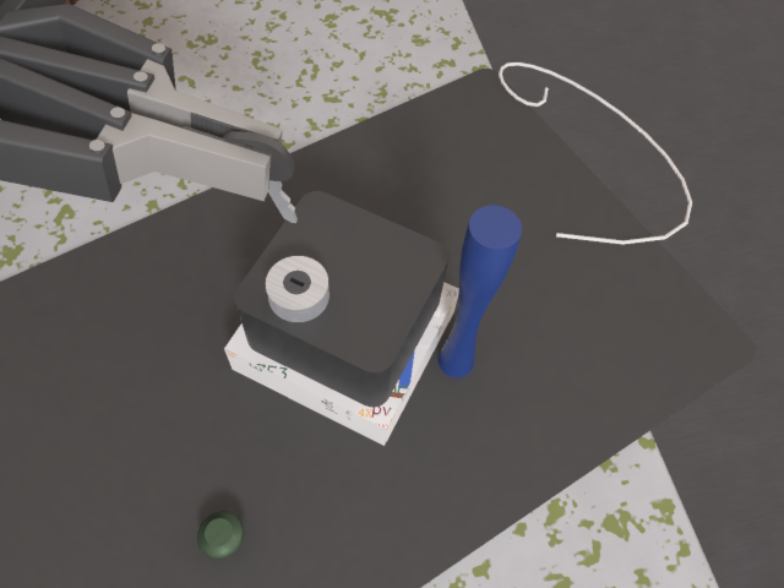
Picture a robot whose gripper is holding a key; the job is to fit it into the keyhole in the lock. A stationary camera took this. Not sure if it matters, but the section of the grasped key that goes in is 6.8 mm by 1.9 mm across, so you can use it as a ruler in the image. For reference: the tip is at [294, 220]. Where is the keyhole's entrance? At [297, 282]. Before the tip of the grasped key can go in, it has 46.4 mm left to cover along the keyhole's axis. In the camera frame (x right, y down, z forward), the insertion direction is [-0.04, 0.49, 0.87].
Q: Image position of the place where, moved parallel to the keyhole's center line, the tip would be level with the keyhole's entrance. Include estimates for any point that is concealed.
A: [302, 279]
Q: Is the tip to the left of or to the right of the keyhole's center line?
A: Right
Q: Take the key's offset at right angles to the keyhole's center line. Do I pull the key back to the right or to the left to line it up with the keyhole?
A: left
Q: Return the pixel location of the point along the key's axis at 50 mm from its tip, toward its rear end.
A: [251, 146]
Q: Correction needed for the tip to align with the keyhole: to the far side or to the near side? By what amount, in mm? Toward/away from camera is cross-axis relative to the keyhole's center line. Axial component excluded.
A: Near side, 1.3 mm
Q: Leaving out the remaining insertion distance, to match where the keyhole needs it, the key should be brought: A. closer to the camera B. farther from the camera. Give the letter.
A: A
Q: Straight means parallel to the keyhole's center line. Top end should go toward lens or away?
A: away
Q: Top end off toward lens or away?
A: toward
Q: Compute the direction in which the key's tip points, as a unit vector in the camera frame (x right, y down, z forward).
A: [0.17, 0.41, 0.89]
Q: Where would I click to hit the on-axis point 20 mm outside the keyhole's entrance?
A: [293, 259]
